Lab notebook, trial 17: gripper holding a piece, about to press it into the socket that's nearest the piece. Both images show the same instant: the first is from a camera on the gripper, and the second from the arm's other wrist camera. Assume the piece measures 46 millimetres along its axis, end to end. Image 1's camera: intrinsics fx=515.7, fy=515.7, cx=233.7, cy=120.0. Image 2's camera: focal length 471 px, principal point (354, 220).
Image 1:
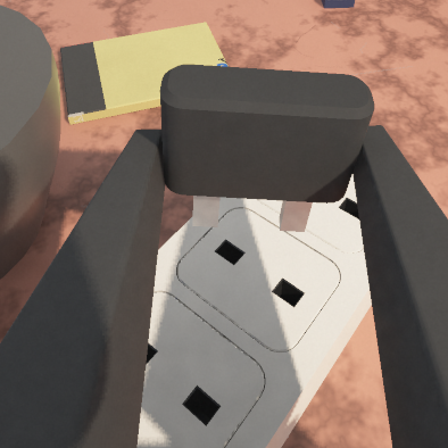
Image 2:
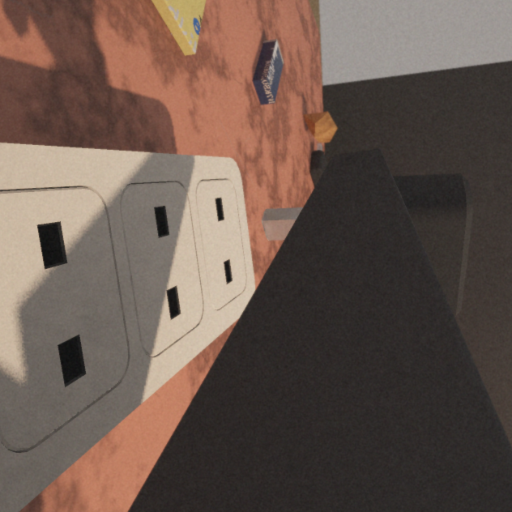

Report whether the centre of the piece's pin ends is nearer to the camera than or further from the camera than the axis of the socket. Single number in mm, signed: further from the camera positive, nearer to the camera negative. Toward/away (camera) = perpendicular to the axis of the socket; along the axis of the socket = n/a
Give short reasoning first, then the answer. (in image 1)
Image 1: leading end at (248, 223), socket at (258, 271)
Image 2: leading end at (274, 257), socket at (167, 262)
Let g be the gap along the axis, d the offset away from image 1's camera, and s the offset to the right in image 1
s ≈ -3.1 mm
In image 1 it looks 11.6 mm out along the axis: 0.51 g + 0.86 d + 0.02 s = 11.6
In image 2 it looks 24.4 mm out along the axis: 0.88 g + 0.35 d + 0.33 s = 24.4
Solving: g = 30.7 mm, d = -4.7 mm
So: -4.7
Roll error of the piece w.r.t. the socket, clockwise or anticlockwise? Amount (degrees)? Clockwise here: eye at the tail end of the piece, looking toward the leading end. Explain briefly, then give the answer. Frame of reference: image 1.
Across its leading end, its midline runs from (193, 220) to (303, 226)
Matched to the socket, that would run from (206, 194) to (294, 255)
So it's rolled about 37° anticlockwise
So: 37 deg anticlockwise
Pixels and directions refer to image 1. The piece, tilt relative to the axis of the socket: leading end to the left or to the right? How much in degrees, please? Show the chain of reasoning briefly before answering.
Leading end at (248, 223)
30 mm back along its center line: (260, 142)
If it were straight, that would be at (250, 141)
The difference has a component of 9.9 px to the right
At about 4.64 px/mm, that's 9.9 / 4.64 = 2.1 mm
Its tail end leans asin(2.1 / 30) = 4° that way, so its leading end points to the left
So: 4 deg left
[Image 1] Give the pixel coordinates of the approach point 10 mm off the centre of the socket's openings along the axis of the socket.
(258, 253)
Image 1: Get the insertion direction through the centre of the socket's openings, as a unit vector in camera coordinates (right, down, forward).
[0.01, 0.73, 0.69]
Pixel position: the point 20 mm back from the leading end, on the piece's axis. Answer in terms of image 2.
(355, 254)
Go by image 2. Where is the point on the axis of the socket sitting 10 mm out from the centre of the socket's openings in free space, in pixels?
(203, 259)
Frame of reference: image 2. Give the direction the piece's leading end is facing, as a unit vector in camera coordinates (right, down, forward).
[-1.00, 0.04, 0.08]
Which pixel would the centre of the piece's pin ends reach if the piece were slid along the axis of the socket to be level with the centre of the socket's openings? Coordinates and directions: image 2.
(157, 267)
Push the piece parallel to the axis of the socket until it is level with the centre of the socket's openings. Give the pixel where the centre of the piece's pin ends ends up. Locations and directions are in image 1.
(247, 285)
